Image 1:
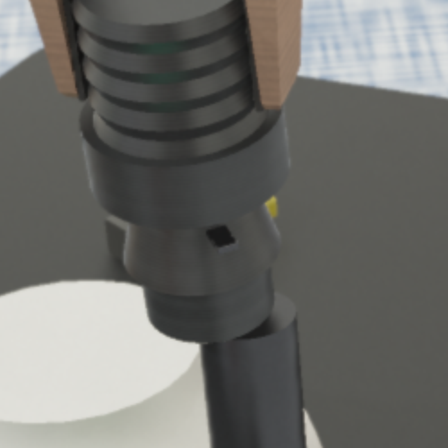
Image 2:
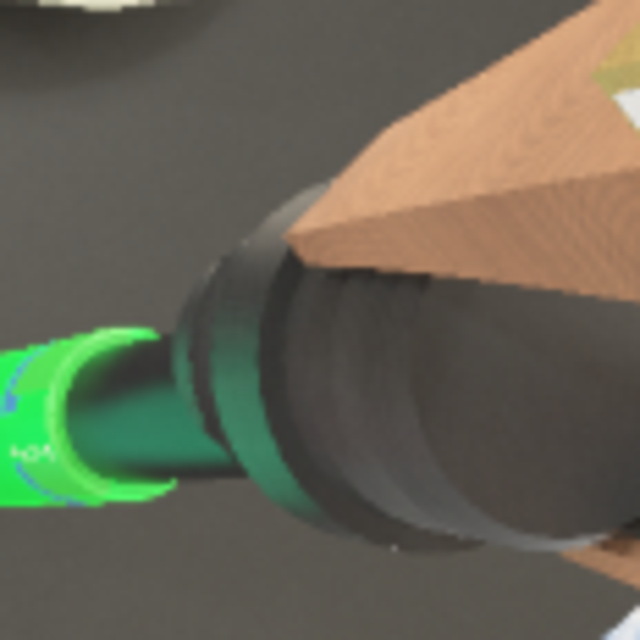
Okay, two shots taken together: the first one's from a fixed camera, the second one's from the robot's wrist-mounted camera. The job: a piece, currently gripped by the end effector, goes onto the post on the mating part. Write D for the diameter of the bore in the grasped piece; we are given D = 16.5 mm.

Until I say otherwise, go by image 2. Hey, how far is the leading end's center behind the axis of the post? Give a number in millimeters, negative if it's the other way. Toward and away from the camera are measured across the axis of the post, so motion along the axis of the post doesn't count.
-3.8
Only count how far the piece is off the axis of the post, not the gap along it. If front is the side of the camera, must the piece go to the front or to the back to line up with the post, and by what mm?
To the back, 3.8 mm.
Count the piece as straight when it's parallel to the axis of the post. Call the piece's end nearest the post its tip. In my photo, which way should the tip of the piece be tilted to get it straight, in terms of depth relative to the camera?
Toward the camera
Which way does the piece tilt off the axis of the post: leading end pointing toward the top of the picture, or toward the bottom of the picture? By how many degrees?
Up, 4 degrees
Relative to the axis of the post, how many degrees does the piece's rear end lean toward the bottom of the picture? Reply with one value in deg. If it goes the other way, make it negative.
4
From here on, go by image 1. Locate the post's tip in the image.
(246, 313)
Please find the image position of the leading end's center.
(210, 305)
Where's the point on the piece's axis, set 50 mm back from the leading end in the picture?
(167, 16)
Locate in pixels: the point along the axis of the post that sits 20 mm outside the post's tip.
(235, 197)
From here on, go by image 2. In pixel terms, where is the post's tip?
(312, 388)
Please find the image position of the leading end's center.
(277, 353)
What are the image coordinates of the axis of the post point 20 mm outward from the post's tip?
(420, 373)
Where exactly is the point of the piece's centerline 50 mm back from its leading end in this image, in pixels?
(533, 362)
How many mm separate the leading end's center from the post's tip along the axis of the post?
1.6 mm
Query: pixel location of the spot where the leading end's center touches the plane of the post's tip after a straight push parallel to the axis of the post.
(269, 354)
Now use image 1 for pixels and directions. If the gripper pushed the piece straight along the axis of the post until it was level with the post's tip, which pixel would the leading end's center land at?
(211, 314)
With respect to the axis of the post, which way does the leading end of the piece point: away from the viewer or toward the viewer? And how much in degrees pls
Away, 7 degrees
